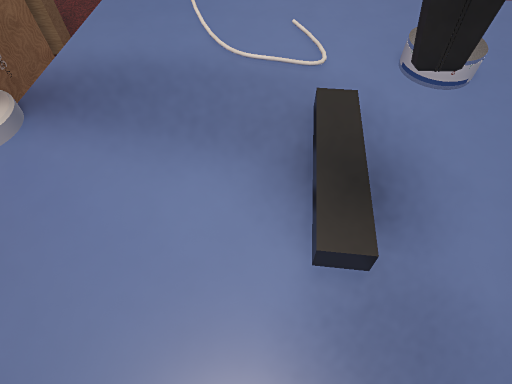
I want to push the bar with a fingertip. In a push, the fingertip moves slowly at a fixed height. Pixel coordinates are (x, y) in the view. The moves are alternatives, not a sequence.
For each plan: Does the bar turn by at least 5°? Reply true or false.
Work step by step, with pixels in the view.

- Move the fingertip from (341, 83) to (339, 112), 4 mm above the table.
Center of mass: (338, 163)
Looking along the push, its line passes 1 mm right of the center of mass.
That leaves almost no lever to turn it.
Answer: false

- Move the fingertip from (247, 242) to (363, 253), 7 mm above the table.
Center of mass: (338, 163)
Looking along the push, its line passes 83 mm right of the center of mass.
Pushing on the right turns it counterclockwise.
Answer: true

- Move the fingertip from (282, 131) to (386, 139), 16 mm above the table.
Center of mass: (338, 163)
Looking along the push, its line passes 32 mm left of the center of mass.
Pushing on the left turns it clockwise.
Answer: true

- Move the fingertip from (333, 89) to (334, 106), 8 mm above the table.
Center of mass: (338, 163)
The line of the push goes through the center of mass.
That leaves almost no lever to turn it.
Answer: false

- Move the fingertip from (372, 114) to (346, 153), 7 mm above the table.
Center of mass: (338, 163)
The line of the push goes through the center of mass.
The fingertip meets that side 64° from head-on, so it slides along it, and the force ends up right of the center of mass.
That turns it counterclockwise.
Answer: true

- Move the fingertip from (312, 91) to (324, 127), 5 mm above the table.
Center of mass: (338, 163)
Looking along the push, its line passes 1 mm left of the center of mass.
That leaves almost no lever to turn it.
Answer: false
